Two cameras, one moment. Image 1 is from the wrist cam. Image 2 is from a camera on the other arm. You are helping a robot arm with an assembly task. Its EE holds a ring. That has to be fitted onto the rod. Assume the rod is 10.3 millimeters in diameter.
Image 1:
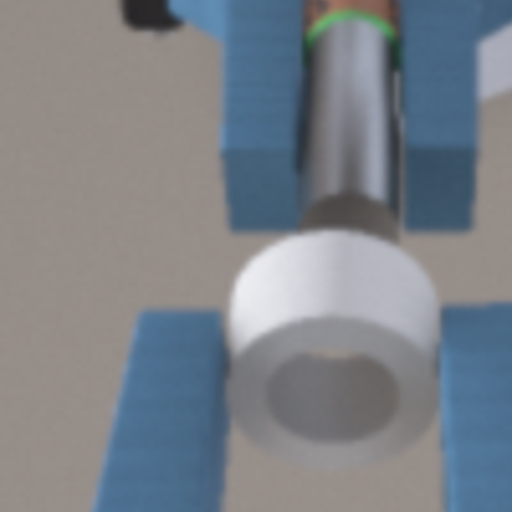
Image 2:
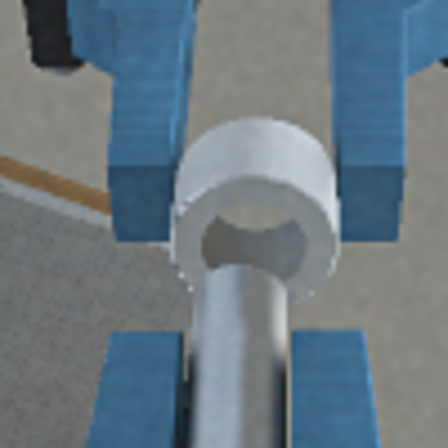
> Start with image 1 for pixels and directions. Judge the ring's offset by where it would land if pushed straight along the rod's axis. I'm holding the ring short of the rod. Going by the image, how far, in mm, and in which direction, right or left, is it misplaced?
1.2 mm, left
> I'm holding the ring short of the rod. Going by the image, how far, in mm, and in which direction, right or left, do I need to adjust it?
1.2 mm, right
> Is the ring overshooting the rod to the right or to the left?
left
